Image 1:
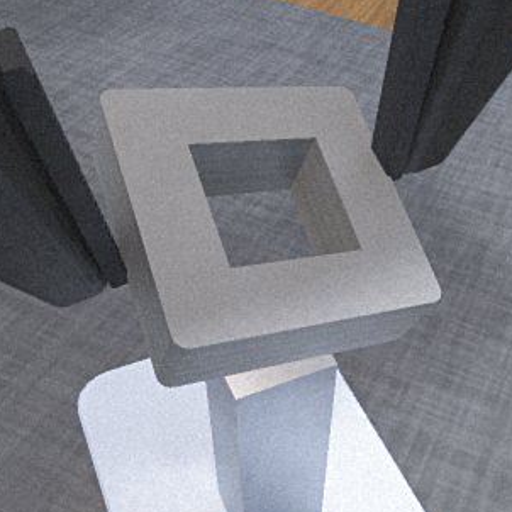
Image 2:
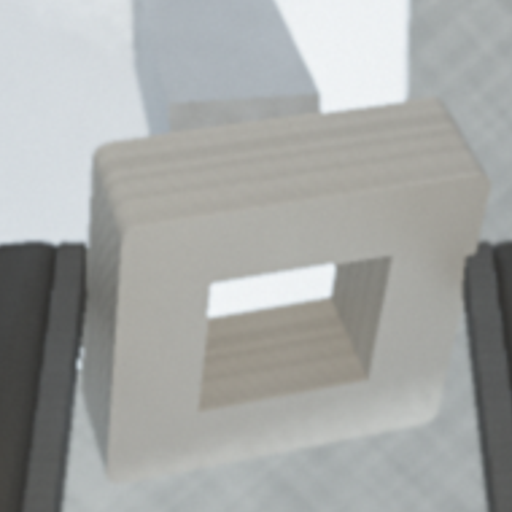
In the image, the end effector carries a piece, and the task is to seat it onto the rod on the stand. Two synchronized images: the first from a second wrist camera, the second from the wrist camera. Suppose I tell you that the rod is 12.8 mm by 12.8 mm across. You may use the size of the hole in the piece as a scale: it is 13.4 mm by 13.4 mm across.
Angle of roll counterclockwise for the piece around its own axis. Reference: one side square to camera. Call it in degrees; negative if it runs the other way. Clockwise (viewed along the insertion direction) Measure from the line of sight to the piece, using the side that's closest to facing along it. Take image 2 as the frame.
-21.4
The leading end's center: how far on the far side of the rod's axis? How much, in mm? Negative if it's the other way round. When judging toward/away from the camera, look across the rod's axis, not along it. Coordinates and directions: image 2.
-1
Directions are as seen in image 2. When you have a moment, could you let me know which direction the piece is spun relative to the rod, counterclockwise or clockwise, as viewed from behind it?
Clockwise
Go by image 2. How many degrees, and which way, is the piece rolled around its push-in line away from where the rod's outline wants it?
1.7° clockwise.
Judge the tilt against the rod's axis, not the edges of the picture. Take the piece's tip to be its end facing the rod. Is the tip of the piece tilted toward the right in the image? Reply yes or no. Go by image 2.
no
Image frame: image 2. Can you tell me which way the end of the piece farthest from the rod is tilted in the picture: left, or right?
Right
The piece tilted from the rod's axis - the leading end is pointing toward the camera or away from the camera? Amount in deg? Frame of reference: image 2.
toward, 21.3 deg
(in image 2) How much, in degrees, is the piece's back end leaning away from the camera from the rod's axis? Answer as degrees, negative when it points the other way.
21.3
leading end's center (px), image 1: (252, 247)
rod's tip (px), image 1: (266, 342)
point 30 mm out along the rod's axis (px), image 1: (263, 124)
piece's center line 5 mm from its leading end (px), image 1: (265, 220)
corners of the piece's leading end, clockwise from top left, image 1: (90, 151), (321, 139), (405, 338), (159, 391)
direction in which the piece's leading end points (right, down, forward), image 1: [-0.36, 0.44, 0.82]
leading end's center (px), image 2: (256, 248)
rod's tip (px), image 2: (246, 168)
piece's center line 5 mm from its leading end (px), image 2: (277, 296)
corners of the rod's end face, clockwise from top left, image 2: (168, 102), (321, 93), (321, 232), (172, 243)
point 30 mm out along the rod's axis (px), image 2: (307, 347)
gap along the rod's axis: 15 mm
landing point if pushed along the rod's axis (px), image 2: (230, 165)
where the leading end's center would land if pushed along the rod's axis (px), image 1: (255, 343)
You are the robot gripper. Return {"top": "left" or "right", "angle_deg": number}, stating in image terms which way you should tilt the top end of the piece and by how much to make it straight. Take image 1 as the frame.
{"top": "left", "angle_deg": 15.9}
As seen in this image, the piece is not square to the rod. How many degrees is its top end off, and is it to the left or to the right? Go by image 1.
15.9 degrees, to the right
